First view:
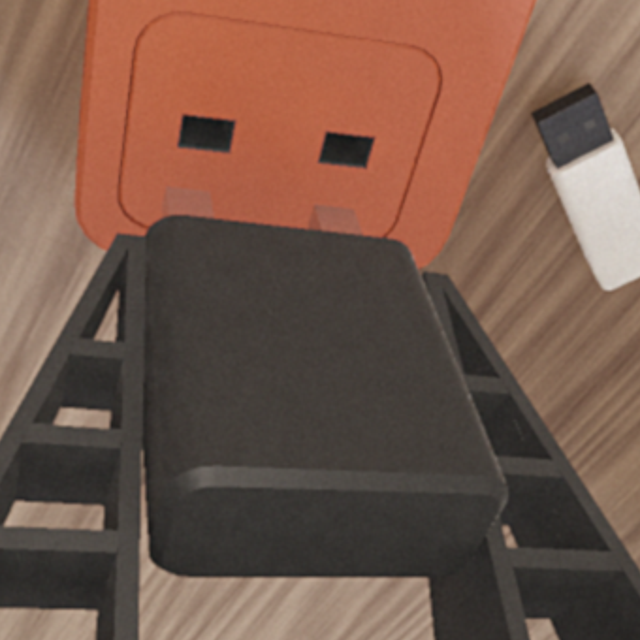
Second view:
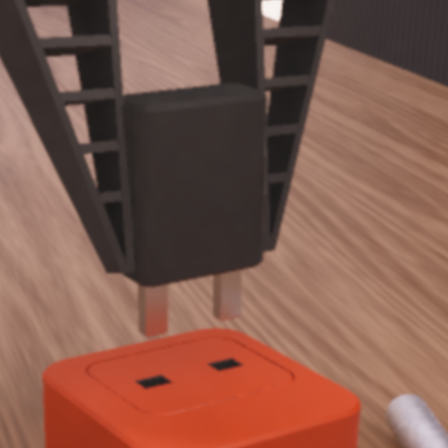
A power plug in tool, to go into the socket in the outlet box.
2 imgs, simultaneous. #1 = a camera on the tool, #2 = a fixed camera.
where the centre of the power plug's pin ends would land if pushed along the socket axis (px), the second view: [189, 364]

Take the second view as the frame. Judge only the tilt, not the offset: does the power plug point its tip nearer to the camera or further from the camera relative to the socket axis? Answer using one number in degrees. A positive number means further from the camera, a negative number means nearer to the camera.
0
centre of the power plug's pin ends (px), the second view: [190, 325]
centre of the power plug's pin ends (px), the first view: [259, 207]

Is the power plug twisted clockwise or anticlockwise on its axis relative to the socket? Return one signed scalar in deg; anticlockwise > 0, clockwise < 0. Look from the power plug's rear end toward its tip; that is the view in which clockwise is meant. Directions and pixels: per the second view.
-2

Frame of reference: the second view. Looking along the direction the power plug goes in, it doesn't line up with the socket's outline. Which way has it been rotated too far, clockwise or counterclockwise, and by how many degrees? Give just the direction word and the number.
clockwise 2
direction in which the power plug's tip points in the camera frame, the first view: [-0.18, -0.64, 0.74]
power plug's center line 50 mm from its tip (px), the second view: [190, 130]

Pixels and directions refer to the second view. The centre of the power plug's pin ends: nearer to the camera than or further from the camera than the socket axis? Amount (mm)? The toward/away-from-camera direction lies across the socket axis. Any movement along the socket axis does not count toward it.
further, 5.9 mm

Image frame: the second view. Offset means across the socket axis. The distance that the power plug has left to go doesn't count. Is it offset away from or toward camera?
Away
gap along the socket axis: 10.8 mm
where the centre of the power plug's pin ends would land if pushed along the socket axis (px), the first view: [251, 167]

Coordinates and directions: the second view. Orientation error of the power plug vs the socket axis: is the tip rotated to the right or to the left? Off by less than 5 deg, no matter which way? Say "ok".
ok
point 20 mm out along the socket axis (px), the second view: [191, 299]
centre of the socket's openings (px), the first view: [277, 142]
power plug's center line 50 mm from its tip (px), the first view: [319, 470]
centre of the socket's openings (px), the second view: [190, 373]
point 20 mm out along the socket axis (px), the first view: [296, 217]
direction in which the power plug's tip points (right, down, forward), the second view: [-0.01, 0.90, 0.43]
